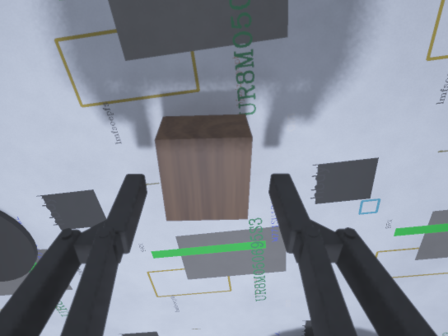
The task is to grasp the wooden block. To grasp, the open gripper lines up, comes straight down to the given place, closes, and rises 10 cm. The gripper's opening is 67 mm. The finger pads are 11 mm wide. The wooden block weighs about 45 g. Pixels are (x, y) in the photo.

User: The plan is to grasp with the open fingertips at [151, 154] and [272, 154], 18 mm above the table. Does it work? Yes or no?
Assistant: Yes
